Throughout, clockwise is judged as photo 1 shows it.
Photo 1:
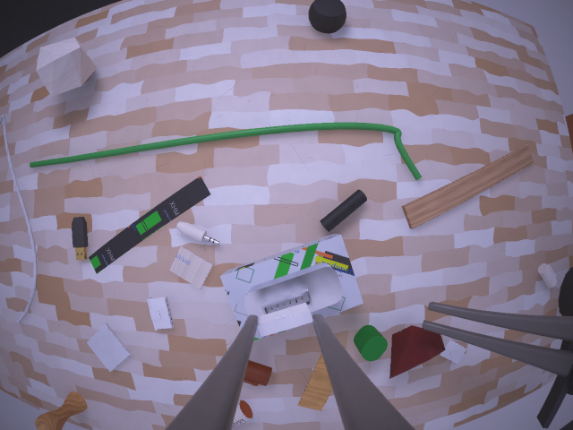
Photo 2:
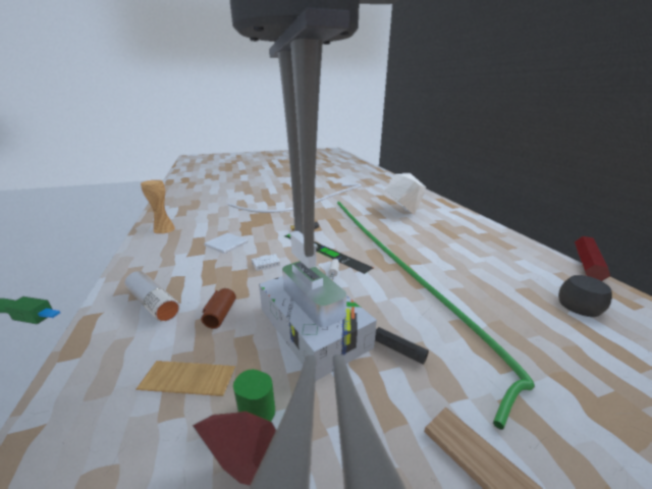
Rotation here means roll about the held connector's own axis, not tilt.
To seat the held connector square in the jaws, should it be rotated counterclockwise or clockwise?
clockwise
